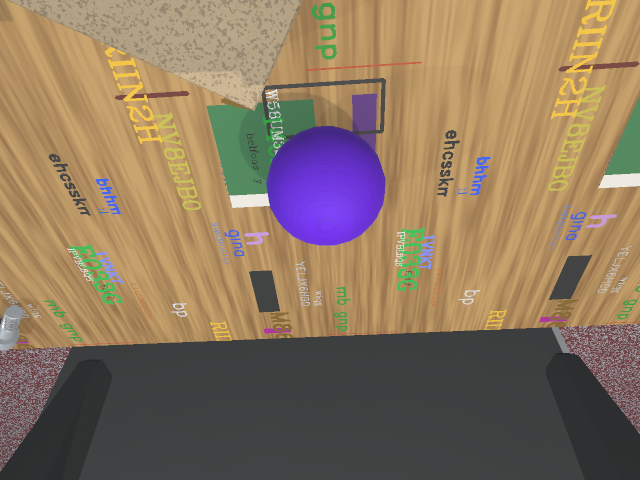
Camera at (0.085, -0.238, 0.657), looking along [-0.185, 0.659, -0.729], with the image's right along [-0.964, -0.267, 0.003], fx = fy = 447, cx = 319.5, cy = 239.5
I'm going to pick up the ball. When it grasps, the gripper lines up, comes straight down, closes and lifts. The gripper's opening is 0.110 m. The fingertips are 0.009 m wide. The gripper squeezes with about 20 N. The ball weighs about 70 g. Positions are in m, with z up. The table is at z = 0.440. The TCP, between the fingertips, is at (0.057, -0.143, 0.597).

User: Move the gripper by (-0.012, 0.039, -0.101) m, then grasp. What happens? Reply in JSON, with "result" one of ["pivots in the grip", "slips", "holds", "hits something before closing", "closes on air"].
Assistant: {"result": "slips"}

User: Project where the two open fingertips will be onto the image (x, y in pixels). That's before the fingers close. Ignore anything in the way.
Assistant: (209, 223) and (441, 219)
